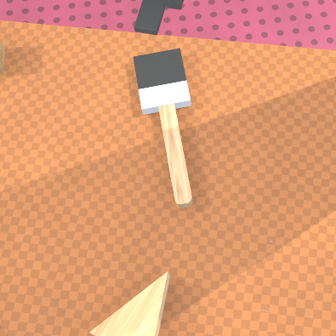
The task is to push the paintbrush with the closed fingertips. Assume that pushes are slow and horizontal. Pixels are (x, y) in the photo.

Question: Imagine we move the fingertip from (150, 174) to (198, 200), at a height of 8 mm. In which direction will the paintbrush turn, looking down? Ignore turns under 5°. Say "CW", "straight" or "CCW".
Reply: CCW
